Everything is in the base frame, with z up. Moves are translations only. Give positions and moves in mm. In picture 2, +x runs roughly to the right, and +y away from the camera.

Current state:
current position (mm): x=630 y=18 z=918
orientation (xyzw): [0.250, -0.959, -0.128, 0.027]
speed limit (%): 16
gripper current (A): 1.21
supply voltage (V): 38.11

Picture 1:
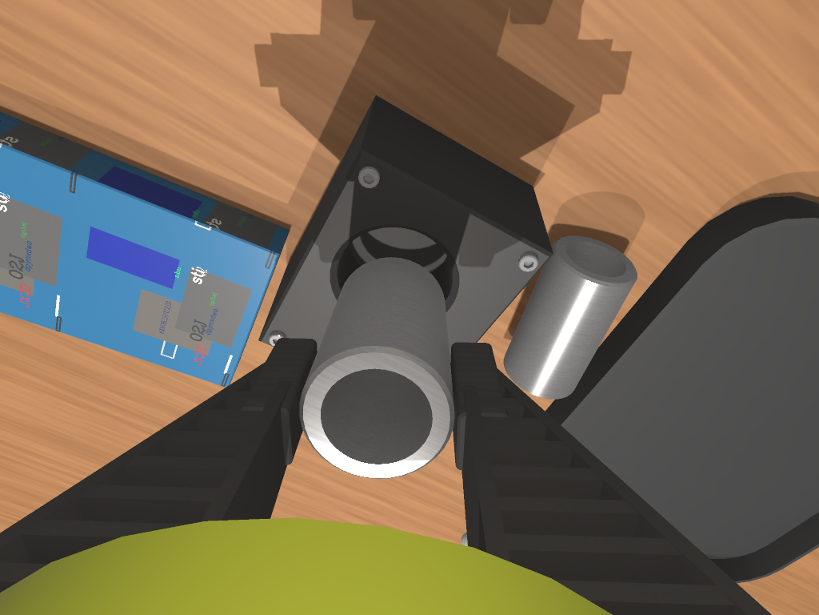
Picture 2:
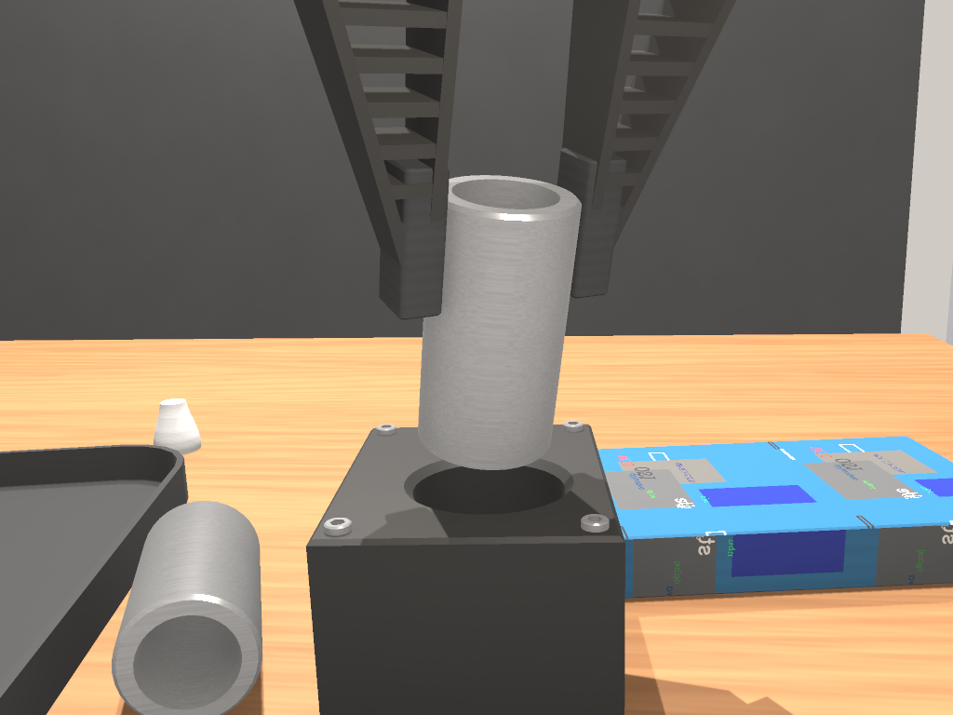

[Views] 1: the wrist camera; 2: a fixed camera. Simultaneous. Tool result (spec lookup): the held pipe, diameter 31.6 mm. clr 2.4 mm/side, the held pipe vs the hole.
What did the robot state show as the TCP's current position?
x=630 y=18 z=918
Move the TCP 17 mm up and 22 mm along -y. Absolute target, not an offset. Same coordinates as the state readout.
x=630 y=-4 z=935
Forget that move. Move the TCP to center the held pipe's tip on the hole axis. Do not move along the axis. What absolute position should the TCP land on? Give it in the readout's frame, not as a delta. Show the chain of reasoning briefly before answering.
Now at x=630 y=18 z=918
Move by x=1 y=-1 z=0
x: 630 + 1 = 631
y: 18 - 1 = 17
z: 918 + 0 = 918
Answer: x=631 y=17 z=918
